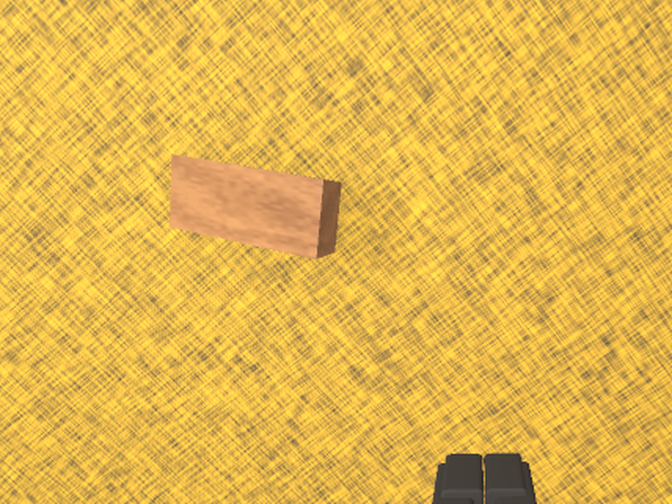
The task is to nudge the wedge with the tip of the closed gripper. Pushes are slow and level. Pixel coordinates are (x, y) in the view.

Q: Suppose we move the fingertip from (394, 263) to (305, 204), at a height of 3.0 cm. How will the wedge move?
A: It slides, and turns counterclockwise by about 10° (seen from above).
